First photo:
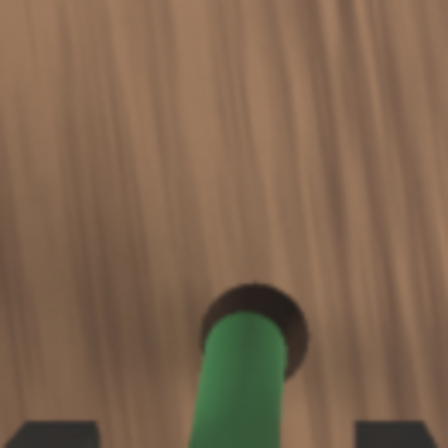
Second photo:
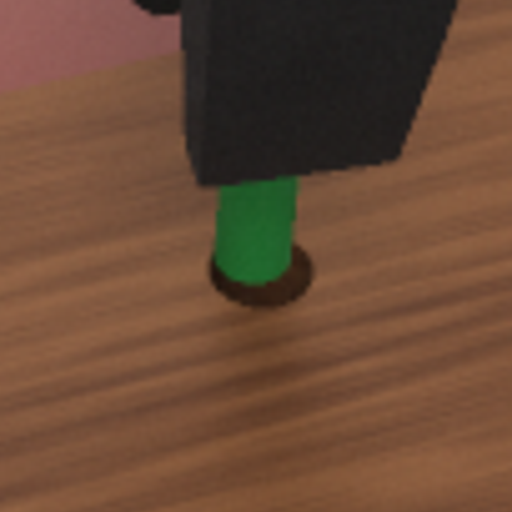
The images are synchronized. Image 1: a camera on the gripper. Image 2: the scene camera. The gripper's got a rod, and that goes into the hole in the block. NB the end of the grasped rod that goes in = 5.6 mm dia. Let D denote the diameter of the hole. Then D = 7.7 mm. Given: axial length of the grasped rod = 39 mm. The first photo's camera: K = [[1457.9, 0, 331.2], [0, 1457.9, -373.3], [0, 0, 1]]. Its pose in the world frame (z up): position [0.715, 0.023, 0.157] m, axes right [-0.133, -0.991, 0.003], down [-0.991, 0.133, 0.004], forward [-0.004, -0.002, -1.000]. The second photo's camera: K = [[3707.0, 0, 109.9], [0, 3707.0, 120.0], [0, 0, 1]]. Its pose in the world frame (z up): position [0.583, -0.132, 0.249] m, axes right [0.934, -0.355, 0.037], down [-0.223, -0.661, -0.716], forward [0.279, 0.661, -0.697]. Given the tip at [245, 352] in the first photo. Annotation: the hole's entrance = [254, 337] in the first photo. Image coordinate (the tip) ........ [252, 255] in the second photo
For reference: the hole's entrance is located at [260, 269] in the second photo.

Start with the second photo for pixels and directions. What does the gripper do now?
It's lined up and straight, so push it straight in.
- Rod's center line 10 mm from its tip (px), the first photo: [235, 431]
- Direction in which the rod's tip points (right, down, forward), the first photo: [0.00, 0.00, 1.00]
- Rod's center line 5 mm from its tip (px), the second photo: [256, 207]
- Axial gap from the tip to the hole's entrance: 1 mm
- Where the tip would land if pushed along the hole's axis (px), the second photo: [251, 265]
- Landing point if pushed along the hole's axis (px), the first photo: [246, 345]
